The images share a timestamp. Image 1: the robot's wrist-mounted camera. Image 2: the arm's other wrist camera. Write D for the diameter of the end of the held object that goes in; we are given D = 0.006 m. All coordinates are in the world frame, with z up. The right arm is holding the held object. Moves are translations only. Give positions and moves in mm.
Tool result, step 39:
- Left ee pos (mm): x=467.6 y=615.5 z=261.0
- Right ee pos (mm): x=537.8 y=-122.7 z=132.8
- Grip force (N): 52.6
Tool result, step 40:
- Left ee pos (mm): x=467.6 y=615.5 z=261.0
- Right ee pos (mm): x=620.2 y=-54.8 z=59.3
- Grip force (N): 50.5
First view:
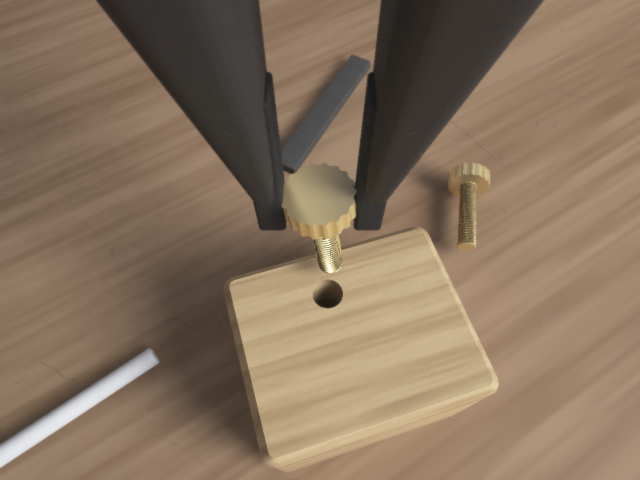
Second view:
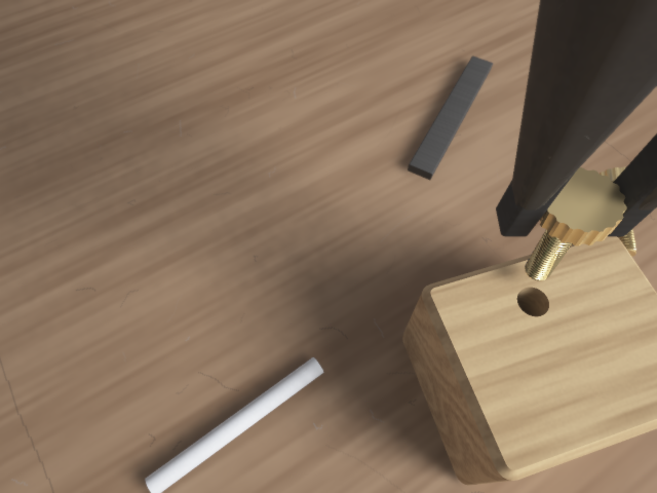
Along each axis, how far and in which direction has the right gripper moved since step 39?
x=82.4 y=67.9 z=-73.5
